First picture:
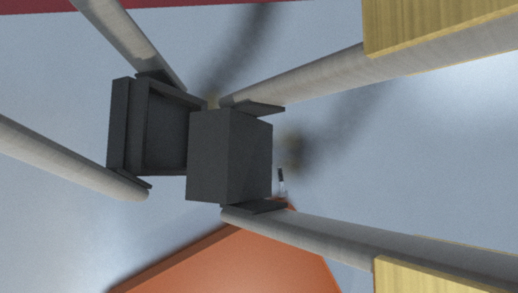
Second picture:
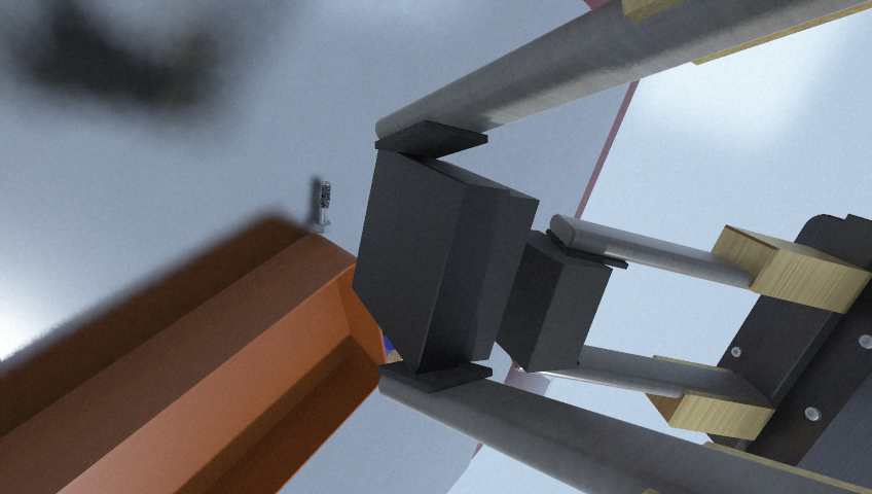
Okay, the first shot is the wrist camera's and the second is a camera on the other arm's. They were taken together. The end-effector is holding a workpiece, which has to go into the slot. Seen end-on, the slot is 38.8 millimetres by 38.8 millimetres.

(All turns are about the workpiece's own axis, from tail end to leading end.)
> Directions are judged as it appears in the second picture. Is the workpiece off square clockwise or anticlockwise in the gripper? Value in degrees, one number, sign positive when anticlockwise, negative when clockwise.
+5
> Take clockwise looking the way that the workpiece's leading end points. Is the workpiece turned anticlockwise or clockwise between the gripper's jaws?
Clockwise
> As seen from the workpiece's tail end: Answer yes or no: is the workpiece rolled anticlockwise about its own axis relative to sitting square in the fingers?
No
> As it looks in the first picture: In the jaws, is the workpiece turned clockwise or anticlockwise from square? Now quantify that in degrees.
5 deg clockwise
